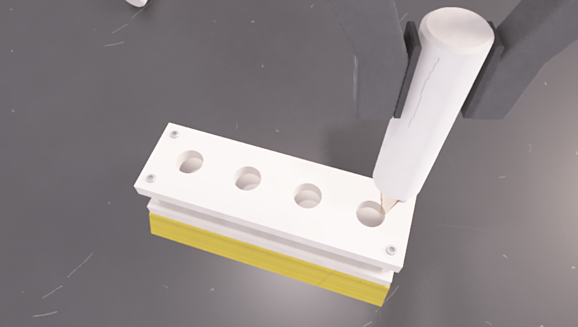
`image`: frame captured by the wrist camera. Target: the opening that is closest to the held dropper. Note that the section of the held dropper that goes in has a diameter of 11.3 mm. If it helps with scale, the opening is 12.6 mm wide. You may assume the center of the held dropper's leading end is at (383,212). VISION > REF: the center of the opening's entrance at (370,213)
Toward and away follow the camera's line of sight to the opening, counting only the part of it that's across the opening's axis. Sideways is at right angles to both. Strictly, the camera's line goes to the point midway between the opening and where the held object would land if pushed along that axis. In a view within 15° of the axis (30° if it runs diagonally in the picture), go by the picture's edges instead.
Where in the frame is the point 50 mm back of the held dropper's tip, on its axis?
(419,124)
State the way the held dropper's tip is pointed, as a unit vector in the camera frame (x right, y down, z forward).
[-0.02, 0.58, 0.81]
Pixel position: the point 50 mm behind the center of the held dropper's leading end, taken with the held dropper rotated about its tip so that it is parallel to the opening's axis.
(418,137)
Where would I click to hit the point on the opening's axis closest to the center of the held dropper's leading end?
(379,191)
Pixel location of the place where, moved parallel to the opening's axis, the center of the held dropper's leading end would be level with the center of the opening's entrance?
(374,232)
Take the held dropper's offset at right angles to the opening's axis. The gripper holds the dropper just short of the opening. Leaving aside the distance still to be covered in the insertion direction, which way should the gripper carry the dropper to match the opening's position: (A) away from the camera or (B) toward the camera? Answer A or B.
A
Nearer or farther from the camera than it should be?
nearer
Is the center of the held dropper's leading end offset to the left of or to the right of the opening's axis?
right
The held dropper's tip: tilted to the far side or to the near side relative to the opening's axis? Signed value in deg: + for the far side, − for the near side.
-5.1
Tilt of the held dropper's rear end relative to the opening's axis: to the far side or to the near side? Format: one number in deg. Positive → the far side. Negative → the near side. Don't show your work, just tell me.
+5.1
